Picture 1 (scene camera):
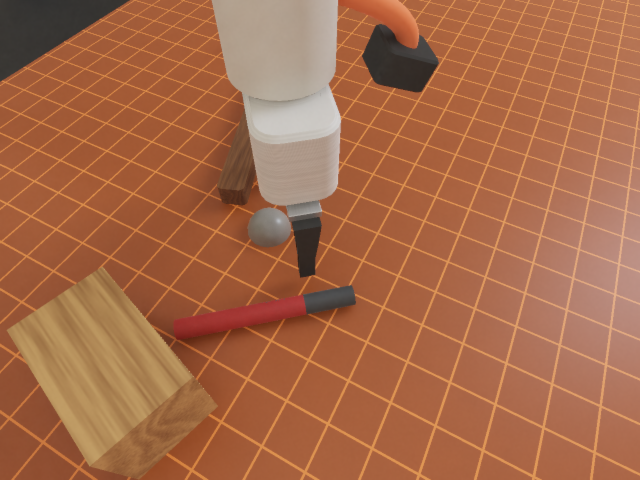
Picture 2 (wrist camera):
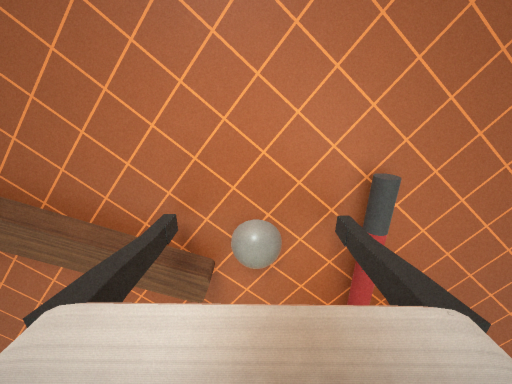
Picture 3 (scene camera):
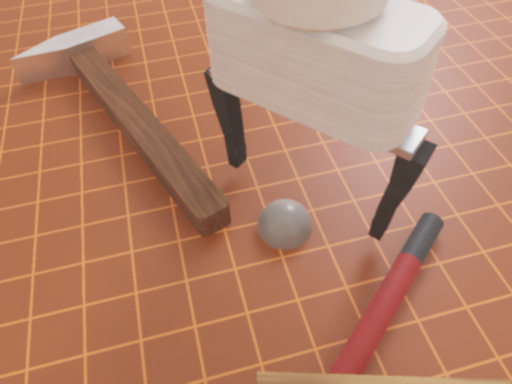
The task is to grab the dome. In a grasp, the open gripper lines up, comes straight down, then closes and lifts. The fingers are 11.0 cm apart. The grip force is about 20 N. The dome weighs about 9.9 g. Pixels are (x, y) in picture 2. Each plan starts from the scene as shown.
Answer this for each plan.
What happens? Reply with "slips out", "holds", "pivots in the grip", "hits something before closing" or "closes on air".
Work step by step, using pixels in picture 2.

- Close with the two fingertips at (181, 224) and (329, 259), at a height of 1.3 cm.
Way in: clear.
The fingers overlap it by 0.7 cm from their tips.
They meet a corner or a slope.
That's too steep for friction to hold.
Answer: slips out

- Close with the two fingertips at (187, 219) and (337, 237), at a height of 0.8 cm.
Way in: clear.
The fingers overlap it by 0.8 cm from their tips.
They meet a corner or a slope.
That's too steep for friction to hold.
Answer: slips out
